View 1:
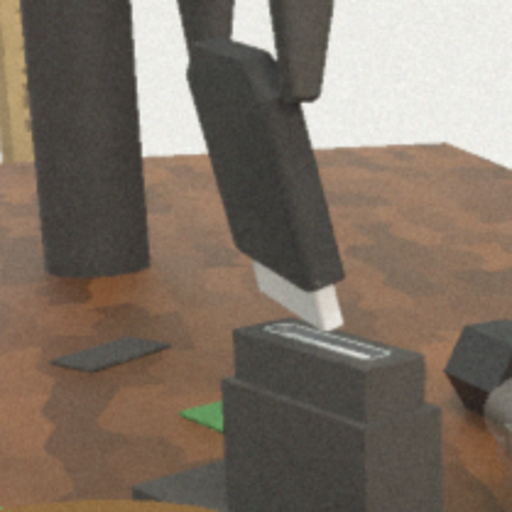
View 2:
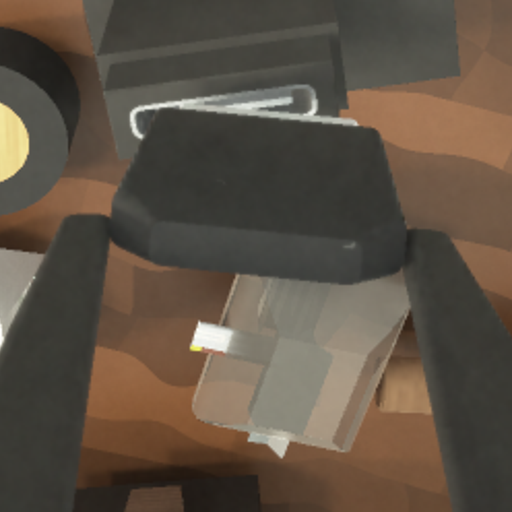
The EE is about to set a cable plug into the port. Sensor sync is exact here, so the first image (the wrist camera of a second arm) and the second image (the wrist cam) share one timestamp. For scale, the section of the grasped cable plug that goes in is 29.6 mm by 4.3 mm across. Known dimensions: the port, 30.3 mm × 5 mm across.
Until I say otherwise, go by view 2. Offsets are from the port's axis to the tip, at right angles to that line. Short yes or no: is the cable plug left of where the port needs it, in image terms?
No
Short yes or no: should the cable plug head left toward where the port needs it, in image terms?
Yes
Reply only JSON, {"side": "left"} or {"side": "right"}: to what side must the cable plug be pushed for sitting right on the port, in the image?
{"side": "left"}
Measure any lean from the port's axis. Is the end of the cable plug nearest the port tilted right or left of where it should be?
right
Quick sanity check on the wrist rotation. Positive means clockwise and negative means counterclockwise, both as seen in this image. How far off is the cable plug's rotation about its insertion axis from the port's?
13°
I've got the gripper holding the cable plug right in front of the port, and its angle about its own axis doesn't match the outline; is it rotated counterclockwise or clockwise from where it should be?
It's rotated 13° clockwise from where it should be.
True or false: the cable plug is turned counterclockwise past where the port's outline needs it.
False
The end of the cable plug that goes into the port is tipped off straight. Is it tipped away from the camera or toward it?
away
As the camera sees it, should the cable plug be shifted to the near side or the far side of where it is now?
the far side
